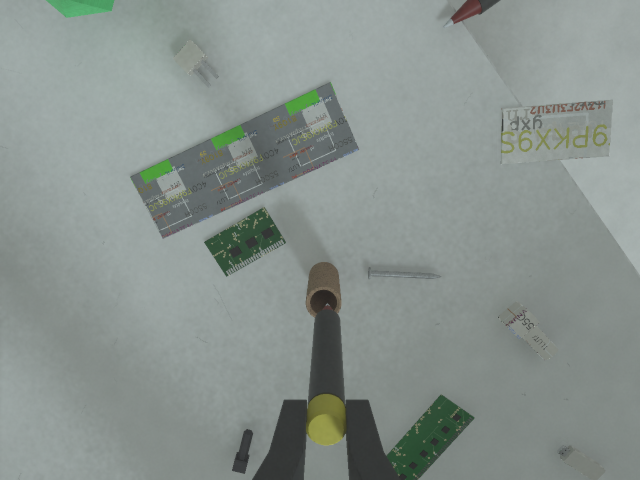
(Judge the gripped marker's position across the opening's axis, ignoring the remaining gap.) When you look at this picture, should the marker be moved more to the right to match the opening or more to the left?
left
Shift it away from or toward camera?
Away
